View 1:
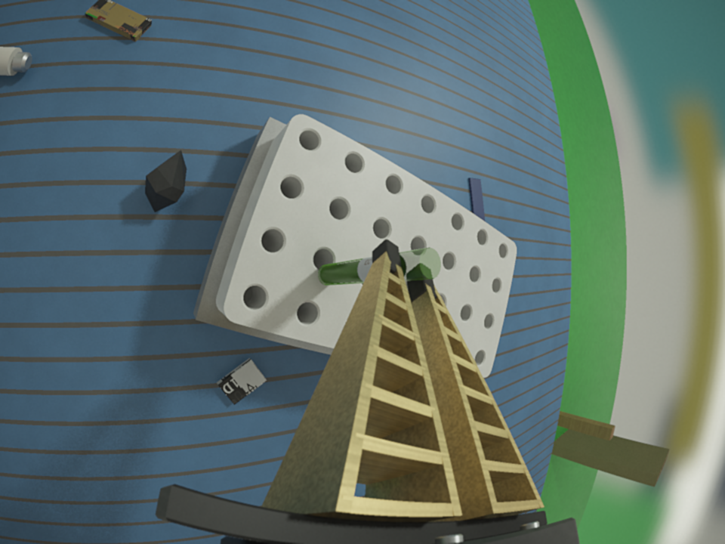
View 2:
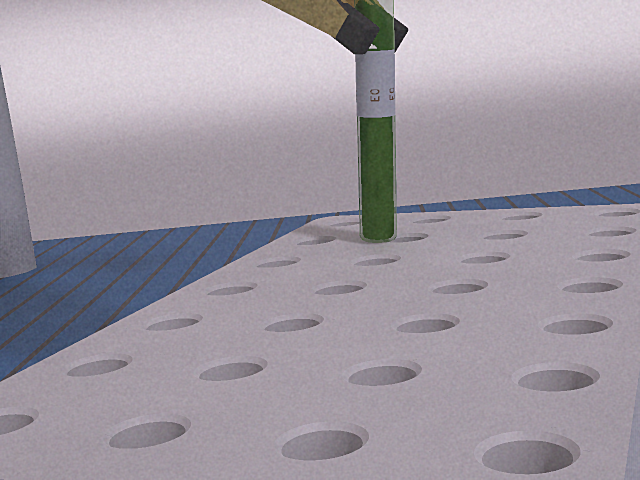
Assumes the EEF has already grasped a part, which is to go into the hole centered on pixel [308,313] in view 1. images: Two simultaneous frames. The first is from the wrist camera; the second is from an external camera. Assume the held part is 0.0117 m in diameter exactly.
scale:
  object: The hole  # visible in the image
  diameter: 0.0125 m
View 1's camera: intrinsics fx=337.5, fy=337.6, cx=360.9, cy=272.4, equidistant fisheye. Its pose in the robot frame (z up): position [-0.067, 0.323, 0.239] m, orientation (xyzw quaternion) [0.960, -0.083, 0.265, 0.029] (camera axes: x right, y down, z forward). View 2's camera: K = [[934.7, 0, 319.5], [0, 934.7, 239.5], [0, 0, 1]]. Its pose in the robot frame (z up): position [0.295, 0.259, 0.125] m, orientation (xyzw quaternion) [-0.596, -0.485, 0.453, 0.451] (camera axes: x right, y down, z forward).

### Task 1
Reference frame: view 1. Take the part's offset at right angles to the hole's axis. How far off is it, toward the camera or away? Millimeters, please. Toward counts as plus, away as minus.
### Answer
-6.6 mm
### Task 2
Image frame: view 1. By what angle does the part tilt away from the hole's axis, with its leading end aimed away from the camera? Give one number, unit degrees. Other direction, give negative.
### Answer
-4
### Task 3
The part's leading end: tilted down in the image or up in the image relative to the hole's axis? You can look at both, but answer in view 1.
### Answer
down
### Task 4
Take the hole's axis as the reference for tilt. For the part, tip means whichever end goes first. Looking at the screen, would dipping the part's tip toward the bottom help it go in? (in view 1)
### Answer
No
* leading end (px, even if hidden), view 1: [326, 275]
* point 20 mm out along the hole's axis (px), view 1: [323, 318]
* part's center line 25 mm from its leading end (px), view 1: [351, 272]
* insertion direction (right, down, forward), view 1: [-0.51, -0.01, 0.86]
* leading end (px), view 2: [378, 238]
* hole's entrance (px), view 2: [314, 240]
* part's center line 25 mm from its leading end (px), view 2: [376, 159]
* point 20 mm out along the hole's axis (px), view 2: [307, 179]
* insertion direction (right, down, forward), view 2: [0.10, 0.98, 0.18]
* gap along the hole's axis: 0.7 mm
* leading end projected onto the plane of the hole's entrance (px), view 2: [378, 240]
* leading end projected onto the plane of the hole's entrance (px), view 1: [325, 274]
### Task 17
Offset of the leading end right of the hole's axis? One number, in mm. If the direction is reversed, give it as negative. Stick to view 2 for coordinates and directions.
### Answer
20.5
